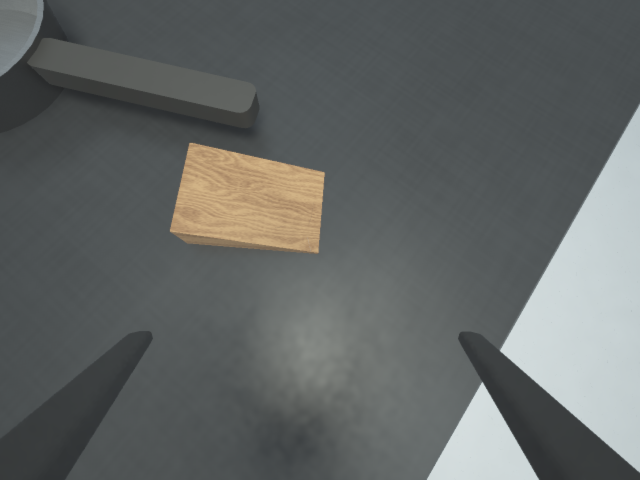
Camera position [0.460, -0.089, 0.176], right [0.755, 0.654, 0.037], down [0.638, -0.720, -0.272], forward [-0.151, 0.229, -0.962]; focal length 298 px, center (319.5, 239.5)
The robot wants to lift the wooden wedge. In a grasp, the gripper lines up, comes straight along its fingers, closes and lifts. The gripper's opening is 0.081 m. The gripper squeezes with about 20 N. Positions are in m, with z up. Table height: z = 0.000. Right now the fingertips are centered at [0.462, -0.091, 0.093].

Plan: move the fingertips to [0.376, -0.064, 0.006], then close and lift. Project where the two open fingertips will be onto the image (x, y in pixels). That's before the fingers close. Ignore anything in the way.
[164, 197] and [298, 200]

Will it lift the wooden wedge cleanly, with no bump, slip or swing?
No
